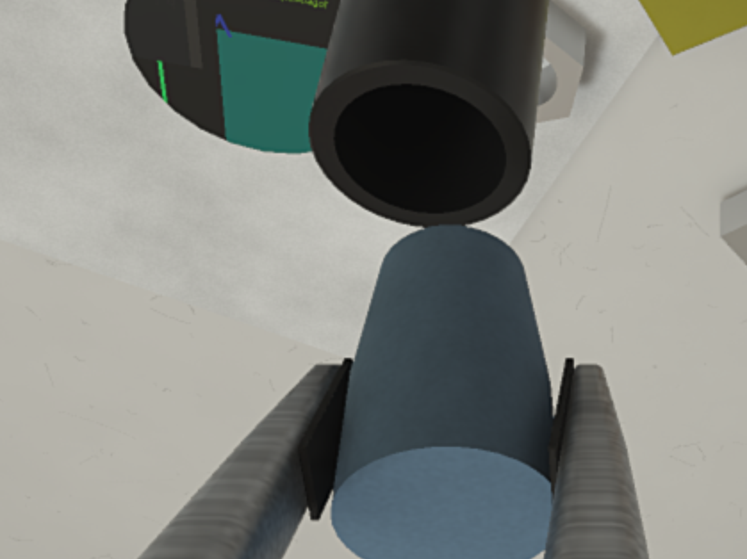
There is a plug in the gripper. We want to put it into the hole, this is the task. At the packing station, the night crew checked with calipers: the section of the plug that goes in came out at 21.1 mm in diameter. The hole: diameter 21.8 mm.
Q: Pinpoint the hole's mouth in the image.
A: (420,152)
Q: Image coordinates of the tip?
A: (453,279)
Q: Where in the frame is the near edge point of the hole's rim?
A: (430,86)
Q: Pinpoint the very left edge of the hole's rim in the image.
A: (334,134)
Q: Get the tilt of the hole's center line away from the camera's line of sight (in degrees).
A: 43
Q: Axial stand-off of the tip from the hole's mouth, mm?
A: 25.1 mm
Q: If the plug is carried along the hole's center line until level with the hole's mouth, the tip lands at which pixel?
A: (475,132)
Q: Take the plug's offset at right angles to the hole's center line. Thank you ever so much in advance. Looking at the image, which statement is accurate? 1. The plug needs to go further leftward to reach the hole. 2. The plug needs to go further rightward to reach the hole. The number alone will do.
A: 1
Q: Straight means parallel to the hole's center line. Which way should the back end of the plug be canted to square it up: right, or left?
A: It should be canted left.
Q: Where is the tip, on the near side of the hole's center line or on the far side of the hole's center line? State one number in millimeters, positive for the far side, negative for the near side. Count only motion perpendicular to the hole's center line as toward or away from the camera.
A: -5.2
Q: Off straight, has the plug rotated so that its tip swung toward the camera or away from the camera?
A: Away from the camera
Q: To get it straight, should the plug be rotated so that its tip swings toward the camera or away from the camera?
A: Toward the camera
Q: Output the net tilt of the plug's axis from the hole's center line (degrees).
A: 7
